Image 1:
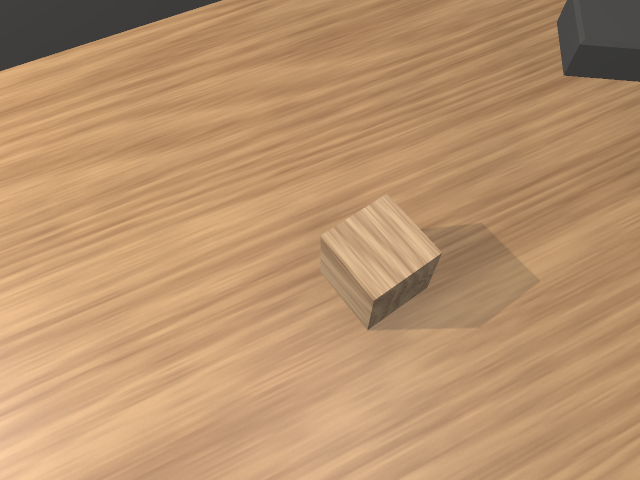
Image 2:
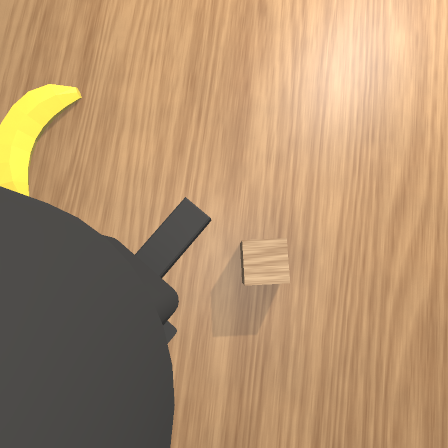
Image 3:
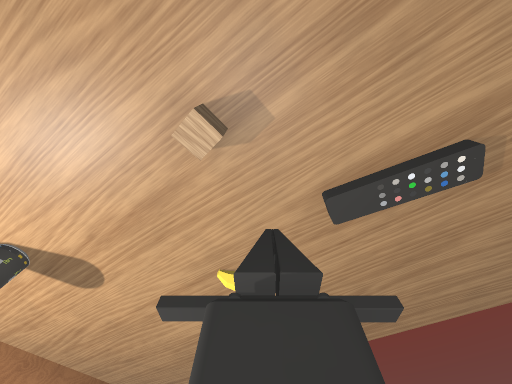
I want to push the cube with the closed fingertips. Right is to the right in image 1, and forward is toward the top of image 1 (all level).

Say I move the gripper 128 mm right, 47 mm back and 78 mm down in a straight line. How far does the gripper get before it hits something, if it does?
All the way
